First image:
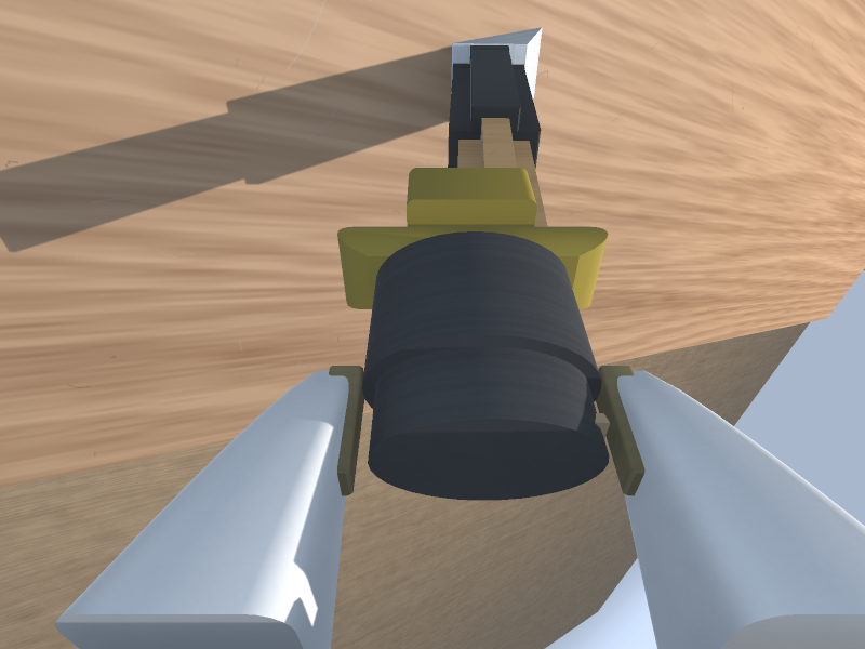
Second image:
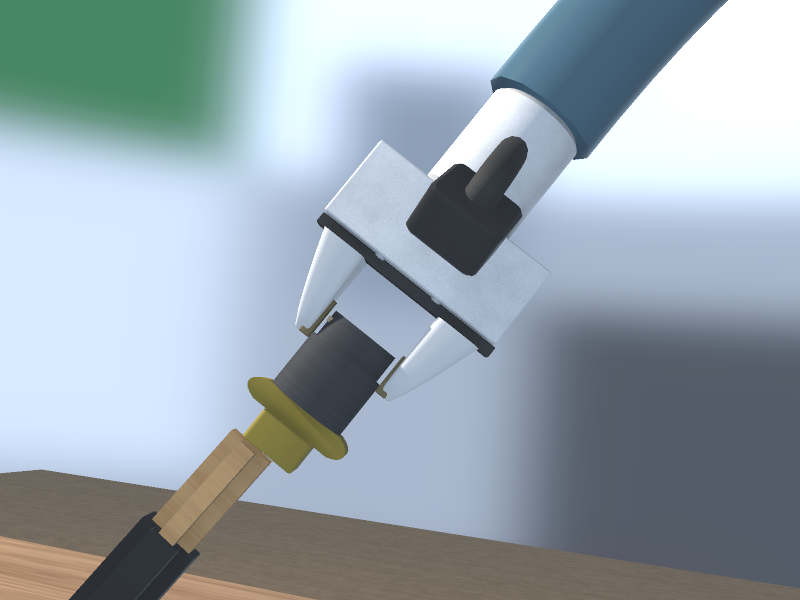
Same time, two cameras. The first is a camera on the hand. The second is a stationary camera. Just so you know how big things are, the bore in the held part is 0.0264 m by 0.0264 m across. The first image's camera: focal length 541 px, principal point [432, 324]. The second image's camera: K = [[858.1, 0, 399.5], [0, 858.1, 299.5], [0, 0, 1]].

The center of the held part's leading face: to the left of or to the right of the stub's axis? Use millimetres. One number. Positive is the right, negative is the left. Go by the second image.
+8.8

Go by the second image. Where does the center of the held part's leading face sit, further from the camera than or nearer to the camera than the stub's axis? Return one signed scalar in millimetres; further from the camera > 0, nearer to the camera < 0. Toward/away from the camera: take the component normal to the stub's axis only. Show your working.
The second image: leading end at [270, 452], stub at [252, 445]
The first image: leading end at [466, 219], stub at [500, 239]
Let g be the gap along the axis, d the offset away from the second image's camera, and s the offset to the right in the second image
s ≈ 8.8 mm
In the second image it looks 3.3 mm out along the axis: 0.98 g + 0.19 d = 3.3
In the first image it looks -5.9 mm out along the axis: 0.53 g + 0.85 d - 0.06 s = -5.9
Solving: g = 5.2 mm, d = -9.6 mm
So: -9.6

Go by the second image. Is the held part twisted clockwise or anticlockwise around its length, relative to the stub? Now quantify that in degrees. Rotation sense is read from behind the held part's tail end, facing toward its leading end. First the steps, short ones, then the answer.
Across its leading end, its midline runs from [247, 433] to [293, 471]
Matched to the stub, that would run from [247, 433] to [293, 471]
So it's rolled about 0°
So: 0°

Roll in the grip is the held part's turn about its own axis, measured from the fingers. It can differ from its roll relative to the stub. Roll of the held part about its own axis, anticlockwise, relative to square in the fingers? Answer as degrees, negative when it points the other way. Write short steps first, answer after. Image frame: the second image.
Across its leading end, its midline runs from [247, 433] to [293, 471]
Square in the fingers, that would run from [247, 433] to [293, 471]
So it's rolled about 0°
So: 0

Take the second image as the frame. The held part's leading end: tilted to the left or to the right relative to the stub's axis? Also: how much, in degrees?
right, 3°

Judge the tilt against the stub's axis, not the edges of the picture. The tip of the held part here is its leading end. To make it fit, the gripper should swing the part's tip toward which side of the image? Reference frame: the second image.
Left
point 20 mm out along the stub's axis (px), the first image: [503, 283]
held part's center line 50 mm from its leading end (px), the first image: [478, 358]
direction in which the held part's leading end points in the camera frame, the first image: [0.00, -0.66, 0.75]
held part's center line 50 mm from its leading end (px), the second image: [335, 371]
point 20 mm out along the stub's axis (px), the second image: [279, 415]
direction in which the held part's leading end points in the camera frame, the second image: [-0.63, 0.78, -0.06]
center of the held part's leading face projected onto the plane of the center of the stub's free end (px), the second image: [263, 460]
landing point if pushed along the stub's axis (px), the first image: [466, 209]
